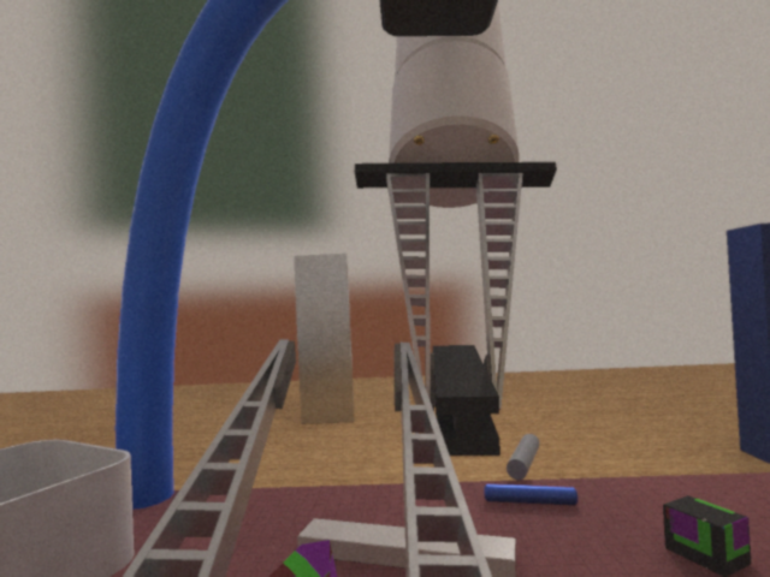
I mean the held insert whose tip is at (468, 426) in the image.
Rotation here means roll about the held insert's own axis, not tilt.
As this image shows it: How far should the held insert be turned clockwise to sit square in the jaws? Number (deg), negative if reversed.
3
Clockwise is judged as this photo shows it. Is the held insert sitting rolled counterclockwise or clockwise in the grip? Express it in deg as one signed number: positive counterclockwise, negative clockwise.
3
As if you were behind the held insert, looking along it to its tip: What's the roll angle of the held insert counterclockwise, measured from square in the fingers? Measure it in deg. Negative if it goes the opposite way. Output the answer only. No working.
-3
